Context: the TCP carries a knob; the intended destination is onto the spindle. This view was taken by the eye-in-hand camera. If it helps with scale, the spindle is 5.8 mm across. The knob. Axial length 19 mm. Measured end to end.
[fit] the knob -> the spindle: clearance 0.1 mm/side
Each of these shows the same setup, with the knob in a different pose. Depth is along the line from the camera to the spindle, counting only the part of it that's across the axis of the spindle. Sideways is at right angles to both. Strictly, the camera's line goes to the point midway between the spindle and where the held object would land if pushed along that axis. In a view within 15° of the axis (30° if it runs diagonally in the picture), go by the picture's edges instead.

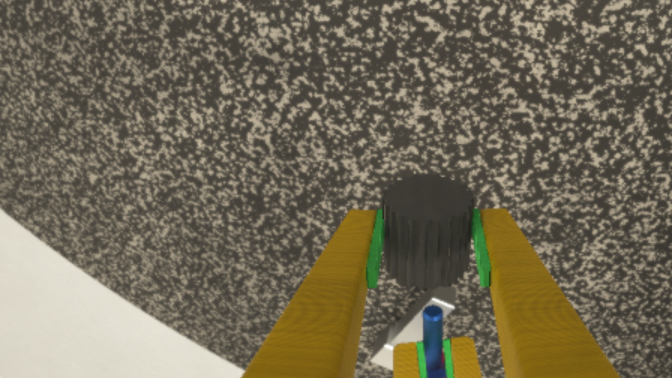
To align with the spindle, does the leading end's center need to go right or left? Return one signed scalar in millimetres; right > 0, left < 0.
2
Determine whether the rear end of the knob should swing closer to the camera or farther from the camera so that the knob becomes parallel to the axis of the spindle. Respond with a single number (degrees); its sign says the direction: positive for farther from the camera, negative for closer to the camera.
-12
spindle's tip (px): [432, 311]

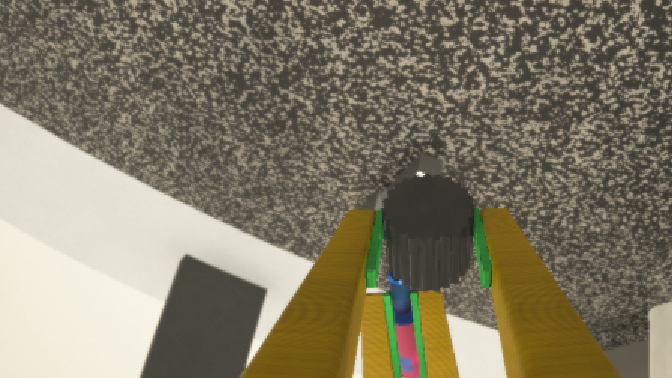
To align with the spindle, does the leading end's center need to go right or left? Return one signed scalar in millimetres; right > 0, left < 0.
-8
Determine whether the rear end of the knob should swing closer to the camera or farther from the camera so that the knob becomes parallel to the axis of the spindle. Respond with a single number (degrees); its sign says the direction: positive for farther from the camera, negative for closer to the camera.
-16
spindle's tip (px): [397, 273]

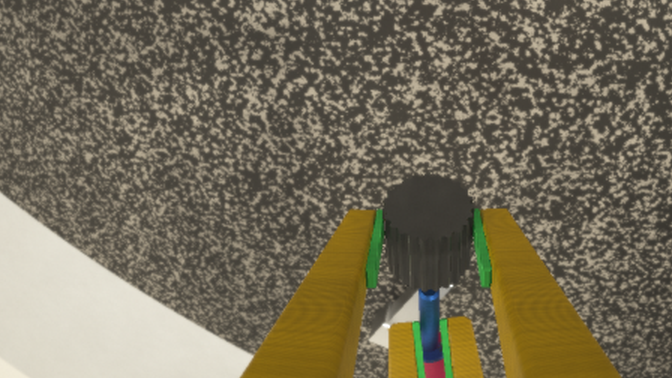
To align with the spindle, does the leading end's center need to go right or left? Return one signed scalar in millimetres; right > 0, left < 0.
0
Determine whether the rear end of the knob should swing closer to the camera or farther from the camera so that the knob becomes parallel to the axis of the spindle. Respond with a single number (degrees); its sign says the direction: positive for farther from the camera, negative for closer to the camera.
0
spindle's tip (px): [428, 290]

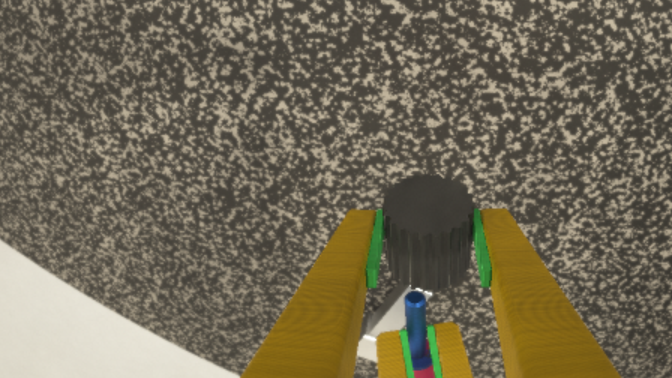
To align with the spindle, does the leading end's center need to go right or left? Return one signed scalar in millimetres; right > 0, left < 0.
-4
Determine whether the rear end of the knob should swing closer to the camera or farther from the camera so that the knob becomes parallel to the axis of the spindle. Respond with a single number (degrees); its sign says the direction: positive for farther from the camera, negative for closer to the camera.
-3
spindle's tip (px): [414, 297]

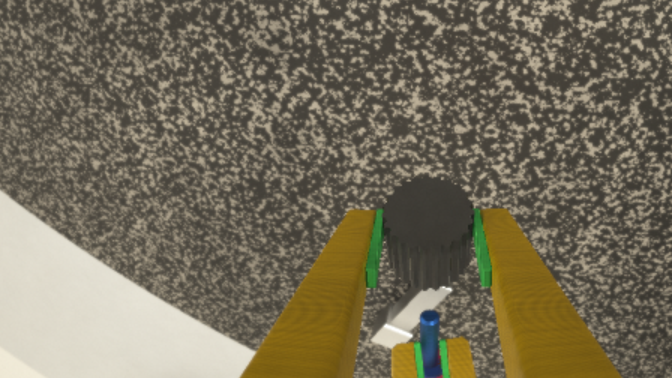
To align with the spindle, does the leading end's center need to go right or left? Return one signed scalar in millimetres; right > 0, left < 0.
0
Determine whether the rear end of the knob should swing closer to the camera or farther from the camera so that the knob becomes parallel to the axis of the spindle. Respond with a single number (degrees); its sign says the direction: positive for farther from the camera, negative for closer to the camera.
6
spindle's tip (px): [429, 316]

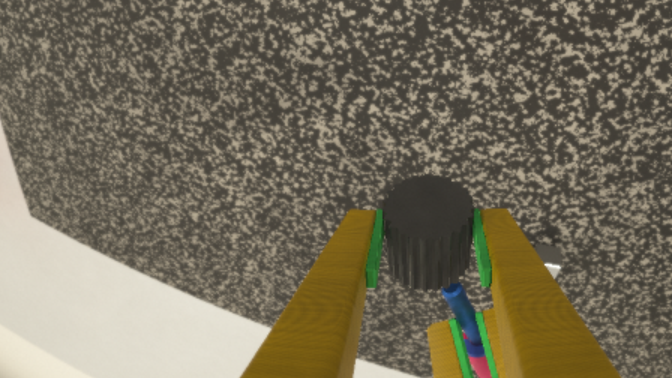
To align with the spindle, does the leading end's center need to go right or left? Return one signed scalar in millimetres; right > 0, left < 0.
1
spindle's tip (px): [450, 287]

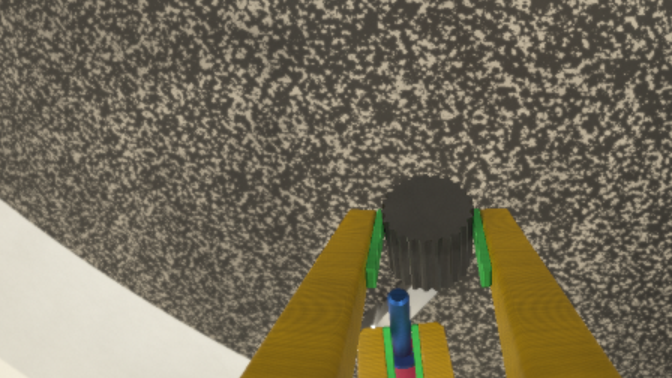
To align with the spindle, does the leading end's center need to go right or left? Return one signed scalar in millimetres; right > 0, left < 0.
-8
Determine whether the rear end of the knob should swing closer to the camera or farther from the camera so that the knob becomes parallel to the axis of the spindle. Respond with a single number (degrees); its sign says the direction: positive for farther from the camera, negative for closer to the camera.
1
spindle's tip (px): [398, 295]
